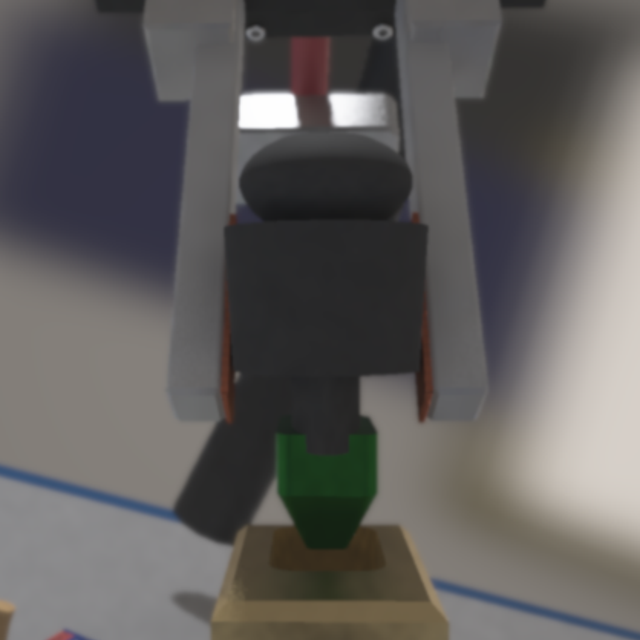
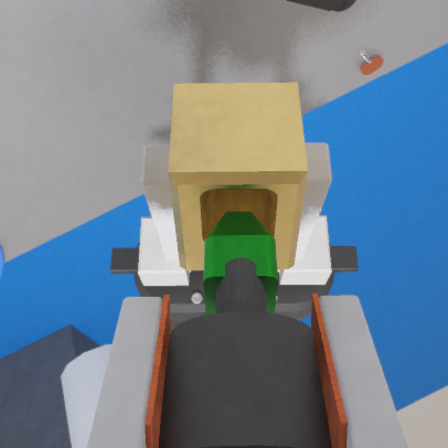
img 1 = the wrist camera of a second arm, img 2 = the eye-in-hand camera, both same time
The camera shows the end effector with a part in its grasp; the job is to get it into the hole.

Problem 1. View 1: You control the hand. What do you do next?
It's lined up and straight, so slide it straight in.
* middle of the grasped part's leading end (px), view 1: (326, 541)
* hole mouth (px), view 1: (326, 546)
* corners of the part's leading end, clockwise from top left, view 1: (306, 532), (345, 533), (347, 549), (306, 549)
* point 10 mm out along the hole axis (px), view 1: (326, 493)
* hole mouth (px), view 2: (238, 218)
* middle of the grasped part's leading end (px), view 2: (238, 222)
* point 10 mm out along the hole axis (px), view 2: (239, 252)
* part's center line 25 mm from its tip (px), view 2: (240, 312)
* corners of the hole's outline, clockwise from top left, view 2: (199, 189), (278, 188), (273, 245), (202, 245)
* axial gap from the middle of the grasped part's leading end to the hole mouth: 1.1 mm
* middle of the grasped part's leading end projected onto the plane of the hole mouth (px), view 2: (238, 218)
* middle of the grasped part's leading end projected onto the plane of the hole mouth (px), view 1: (326, 546)
